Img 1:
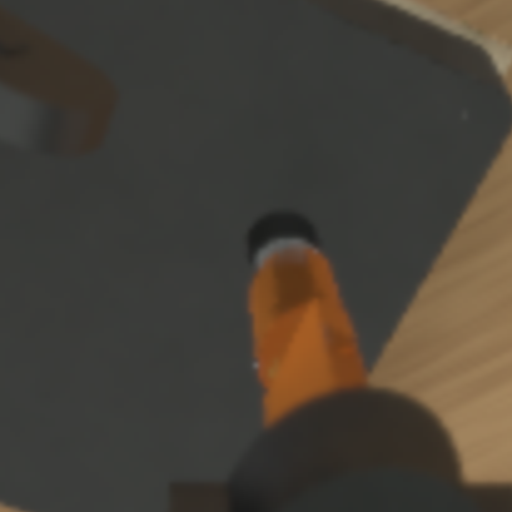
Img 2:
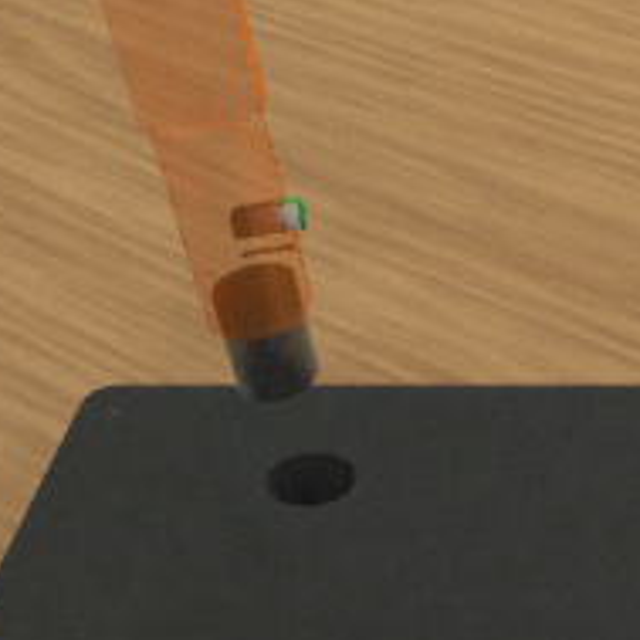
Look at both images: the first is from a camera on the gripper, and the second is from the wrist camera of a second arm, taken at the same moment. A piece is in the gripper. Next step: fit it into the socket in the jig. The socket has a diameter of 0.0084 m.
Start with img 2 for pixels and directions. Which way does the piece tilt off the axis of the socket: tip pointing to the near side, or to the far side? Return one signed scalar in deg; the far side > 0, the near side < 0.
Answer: 2
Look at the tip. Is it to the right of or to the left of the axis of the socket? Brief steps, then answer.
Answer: Tip at (279, 378), socket at (311, 478)
Gap along the axis ≈ 11.1 mm
Pushed straight in, it lands at (287, 484)
Its miss has a component of 23.8 px left
Scale that way ≈ 11.0 px/mm
Offset = 23.8 / 11.0 = 2.2 mm
Answer: Left
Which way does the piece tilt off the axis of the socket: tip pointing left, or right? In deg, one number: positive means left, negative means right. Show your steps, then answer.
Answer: Tip at (279, 378)
30 mm back along its center line: (191, 71)
If it were straight, that would be at (254, 56)
The difference has a component of 63.5 px left
At about 12.49 px/mm, that's 63.5 / 12.49 = 5.1 mm
Its rear end leans asin(5.1 / 30) = 10° that way, so its tip points right
Answer: -10
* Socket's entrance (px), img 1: (282, 245)
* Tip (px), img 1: (287, 271)
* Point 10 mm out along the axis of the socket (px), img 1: (286, 286)
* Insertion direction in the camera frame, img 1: [0.00, -0.58, 0.82]
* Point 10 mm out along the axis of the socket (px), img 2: (304, 383)
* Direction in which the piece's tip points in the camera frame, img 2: [0.19, 0.89, 0.41]
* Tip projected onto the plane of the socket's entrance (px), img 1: (282, 227)
